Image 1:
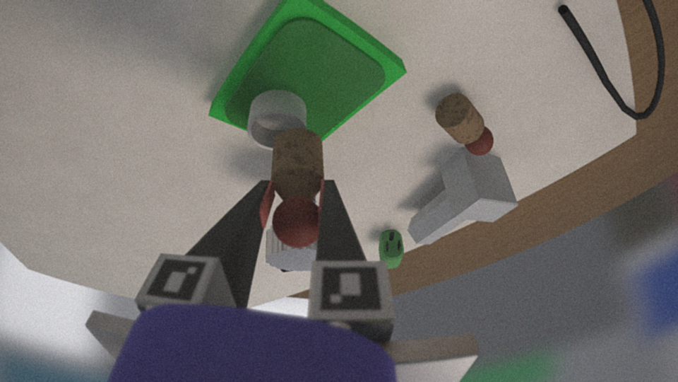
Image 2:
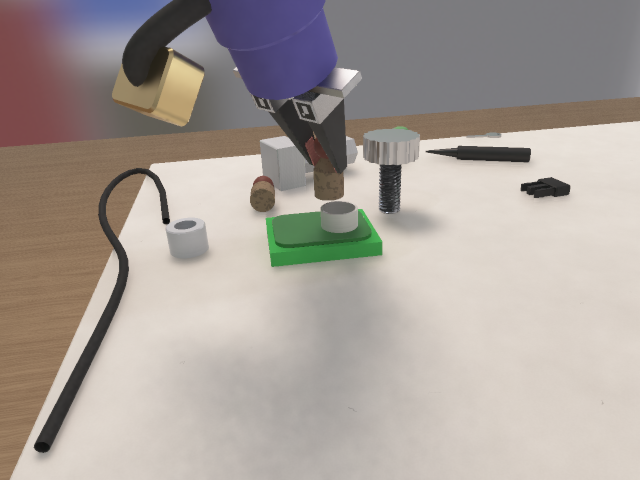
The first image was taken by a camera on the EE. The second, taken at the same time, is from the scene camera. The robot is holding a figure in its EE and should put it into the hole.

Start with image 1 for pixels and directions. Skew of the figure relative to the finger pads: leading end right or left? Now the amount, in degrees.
4 degrees left
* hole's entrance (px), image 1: (276, 132)
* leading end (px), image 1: (297, 143)
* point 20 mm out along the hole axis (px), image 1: (274, 166)
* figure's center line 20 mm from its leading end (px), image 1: (297, 180)
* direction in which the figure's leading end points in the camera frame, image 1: [-0.07, -0.86, 0.50]
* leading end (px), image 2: (329, 195)
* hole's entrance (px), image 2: (339, 207)
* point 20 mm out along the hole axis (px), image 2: (338, 182)
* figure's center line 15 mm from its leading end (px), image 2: (328, 177)
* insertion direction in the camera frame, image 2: [0.04, 0.90, 0.44]
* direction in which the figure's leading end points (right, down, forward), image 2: [0.04, 0.90, 0.44]
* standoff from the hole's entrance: 7.4 mm
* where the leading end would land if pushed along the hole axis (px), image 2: (329, 204)
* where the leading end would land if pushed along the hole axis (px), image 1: (298, 132)

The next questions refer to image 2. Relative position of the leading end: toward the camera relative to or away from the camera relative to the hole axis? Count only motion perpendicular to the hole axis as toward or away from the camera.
away

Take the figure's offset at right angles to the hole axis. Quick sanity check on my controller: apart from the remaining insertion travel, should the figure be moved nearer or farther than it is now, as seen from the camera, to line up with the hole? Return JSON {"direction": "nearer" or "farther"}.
{"direction": "nearer"}
